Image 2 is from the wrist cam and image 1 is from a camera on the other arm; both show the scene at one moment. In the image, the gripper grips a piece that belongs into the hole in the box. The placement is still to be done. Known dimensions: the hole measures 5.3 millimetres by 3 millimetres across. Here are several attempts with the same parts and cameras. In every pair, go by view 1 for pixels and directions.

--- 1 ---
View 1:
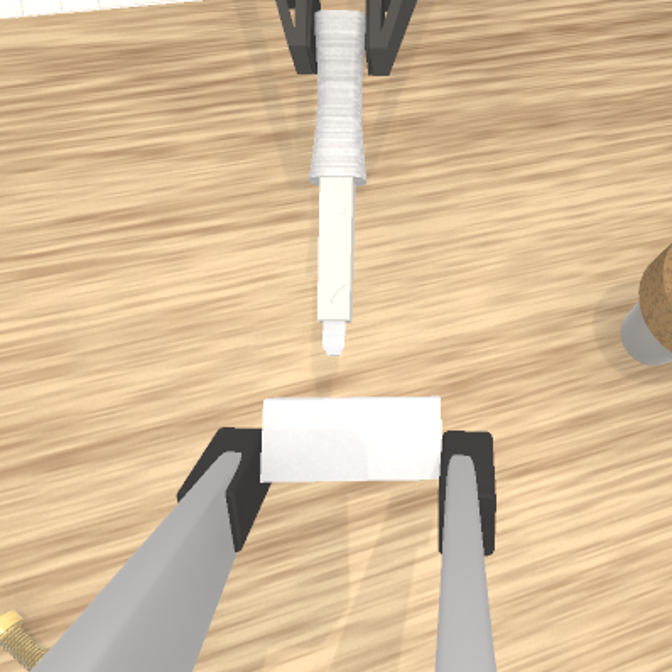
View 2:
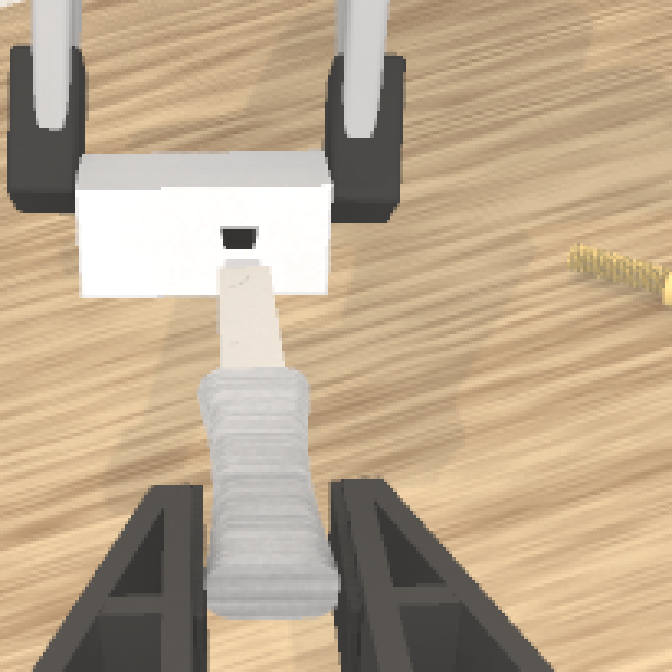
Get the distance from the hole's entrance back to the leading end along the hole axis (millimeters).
8.8

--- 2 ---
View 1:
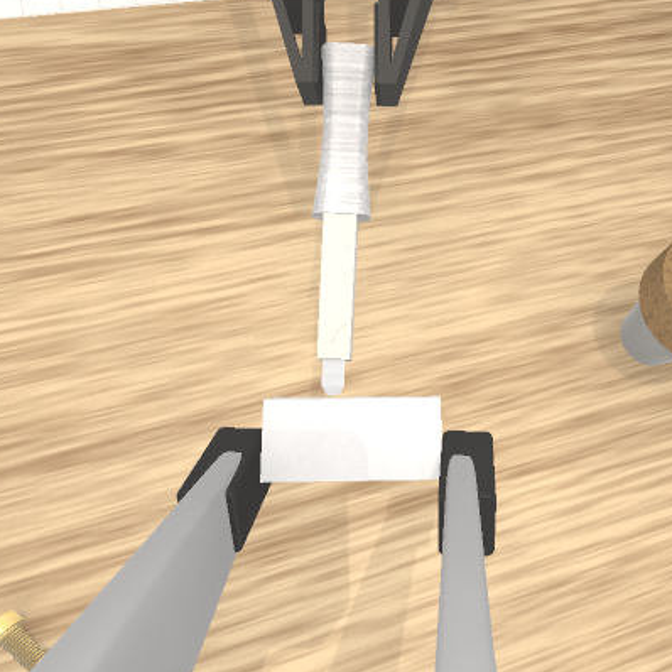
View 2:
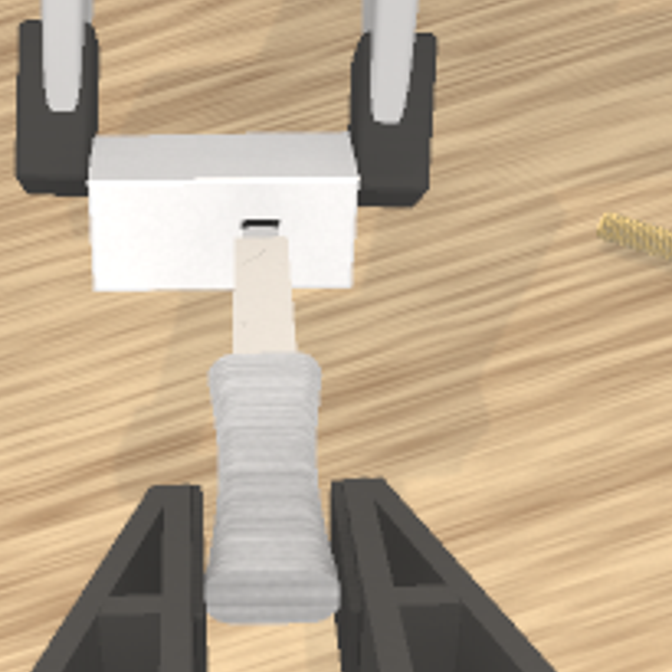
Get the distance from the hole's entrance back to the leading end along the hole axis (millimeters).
0.7

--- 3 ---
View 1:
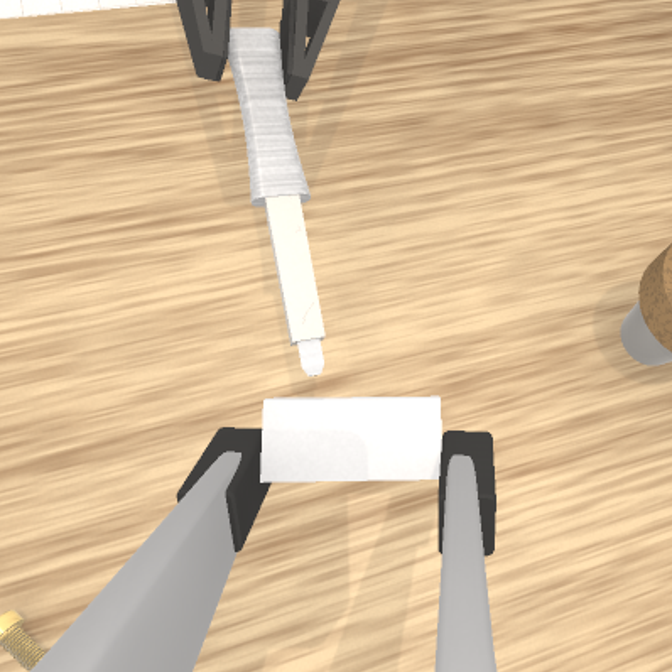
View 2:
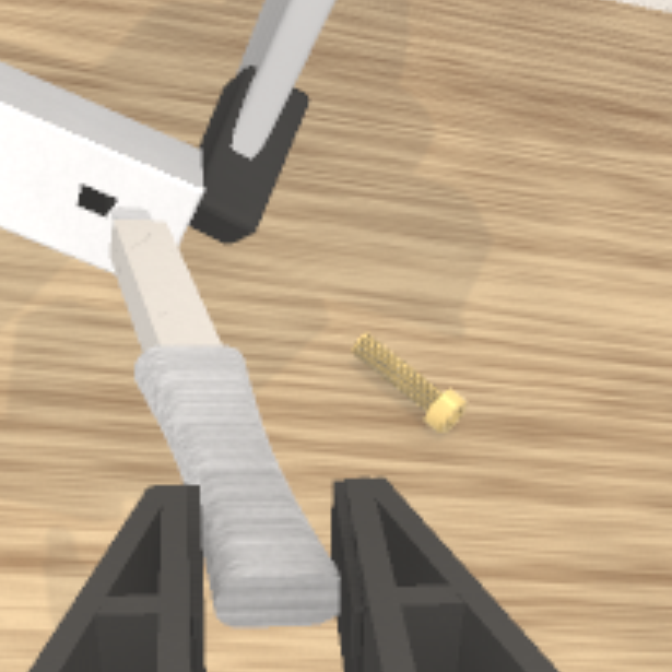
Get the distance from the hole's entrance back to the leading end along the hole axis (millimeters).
4.6

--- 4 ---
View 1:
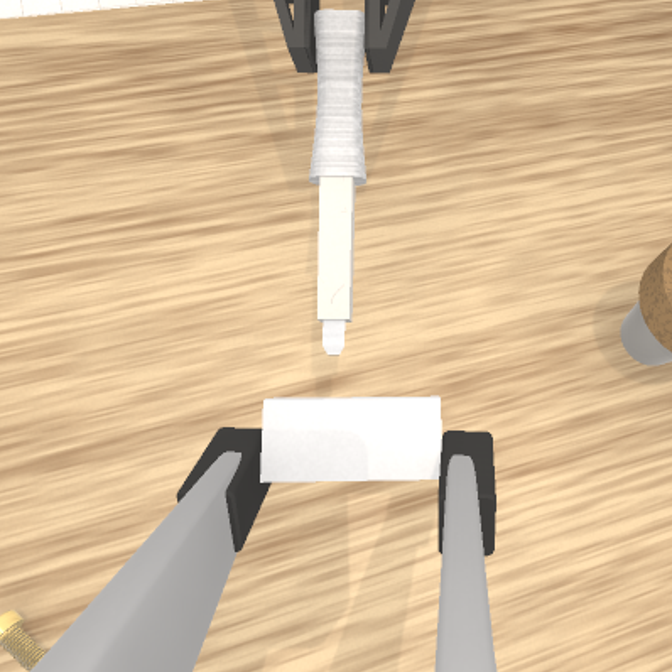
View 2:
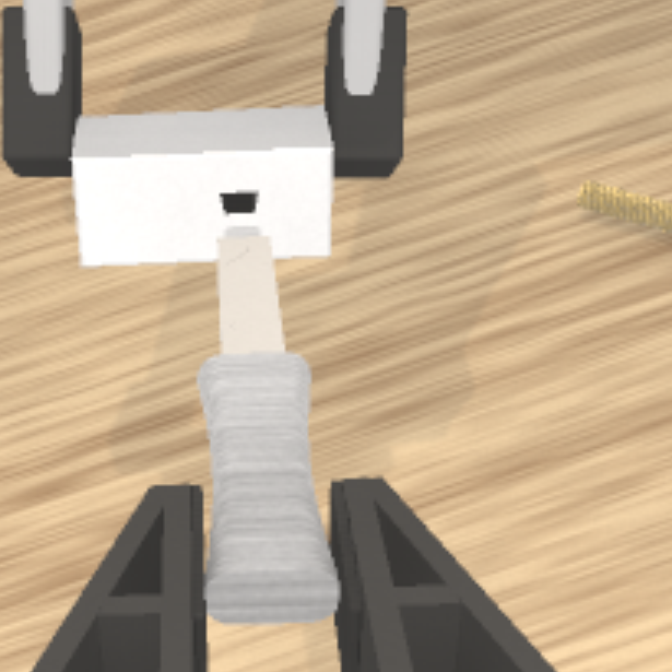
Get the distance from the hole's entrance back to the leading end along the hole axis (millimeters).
9.0

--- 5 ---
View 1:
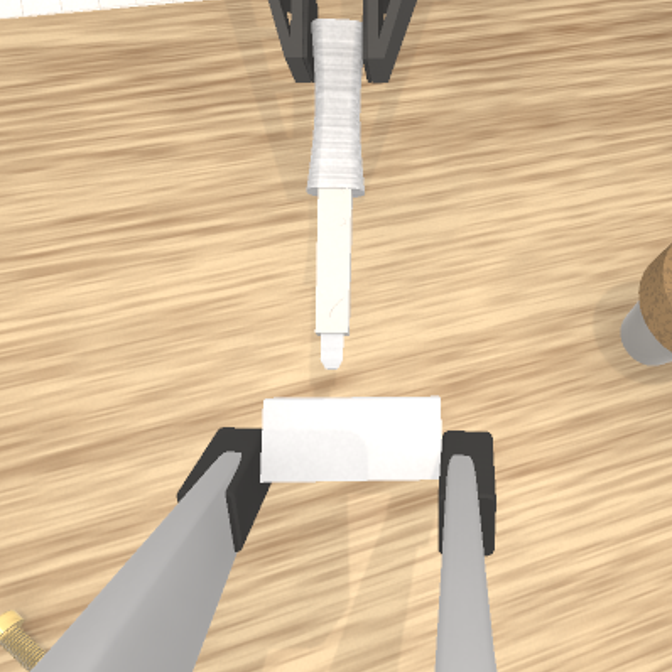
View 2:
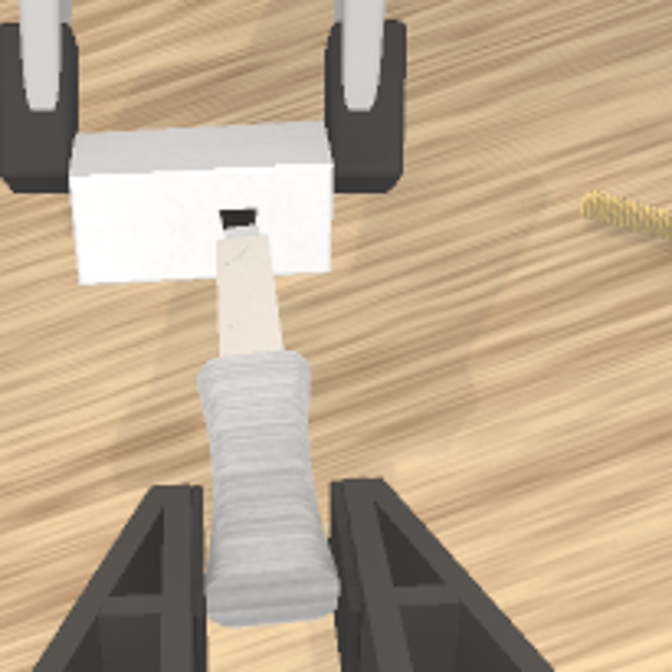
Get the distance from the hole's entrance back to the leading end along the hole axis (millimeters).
6.0
